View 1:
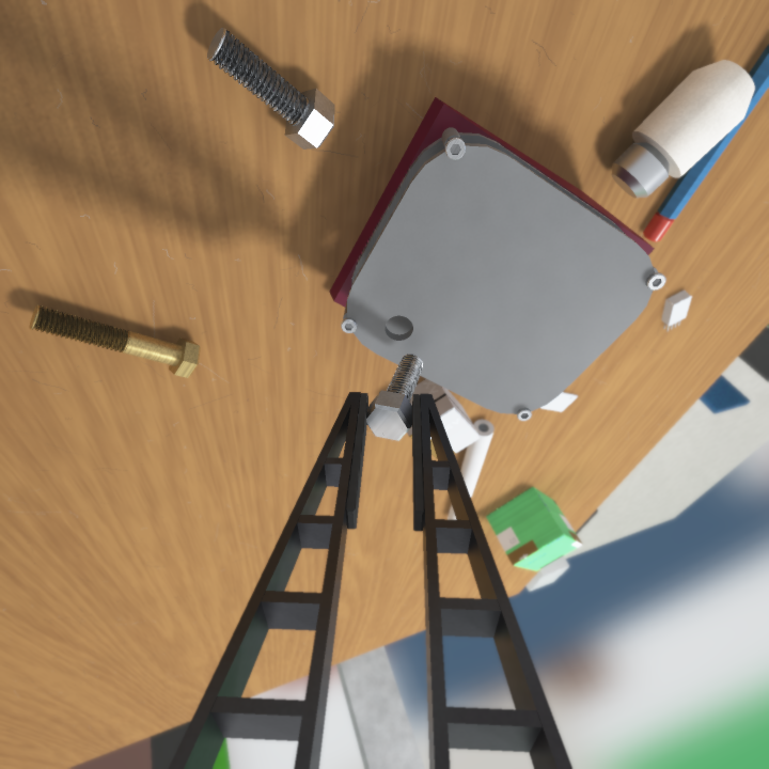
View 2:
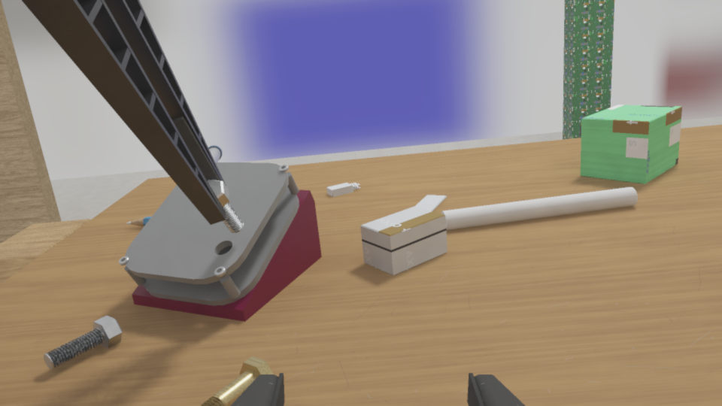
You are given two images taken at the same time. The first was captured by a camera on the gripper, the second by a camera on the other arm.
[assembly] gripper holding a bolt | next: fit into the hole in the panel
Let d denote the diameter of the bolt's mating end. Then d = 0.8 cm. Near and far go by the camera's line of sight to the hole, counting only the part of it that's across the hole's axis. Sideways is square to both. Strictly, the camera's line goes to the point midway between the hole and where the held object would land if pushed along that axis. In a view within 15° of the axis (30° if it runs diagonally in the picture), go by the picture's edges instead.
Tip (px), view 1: (412, 363)
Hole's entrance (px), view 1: (399, 328)
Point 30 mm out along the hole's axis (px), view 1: (397, 380)
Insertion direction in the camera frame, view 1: [0.04, -0.59, 0.80]
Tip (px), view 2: (236, 226)
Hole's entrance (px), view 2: (223, 247)
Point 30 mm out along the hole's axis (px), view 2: (195, 204)
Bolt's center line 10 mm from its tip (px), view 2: (228, 216)
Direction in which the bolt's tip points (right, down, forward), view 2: [0.20, 0.55, 0.81]
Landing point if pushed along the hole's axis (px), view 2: (241, 235)
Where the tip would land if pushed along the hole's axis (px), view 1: (412, 353)
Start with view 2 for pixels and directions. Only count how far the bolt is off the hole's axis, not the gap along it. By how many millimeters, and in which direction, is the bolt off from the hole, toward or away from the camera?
0.9 mm away from the camera
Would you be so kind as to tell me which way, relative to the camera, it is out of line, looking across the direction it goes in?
Away from the camera
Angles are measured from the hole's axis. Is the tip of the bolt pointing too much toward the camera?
No
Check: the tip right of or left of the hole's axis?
Right
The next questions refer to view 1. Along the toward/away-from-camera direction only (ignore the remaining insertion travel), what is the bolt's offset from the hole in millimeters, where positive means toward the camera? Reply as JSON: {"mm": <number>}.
{"mm": -9.7}
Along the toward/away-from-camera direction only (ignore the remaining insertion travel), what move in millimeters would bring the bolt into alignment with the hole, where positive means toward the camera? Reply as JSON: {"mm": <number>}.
{"mm": 9.7}
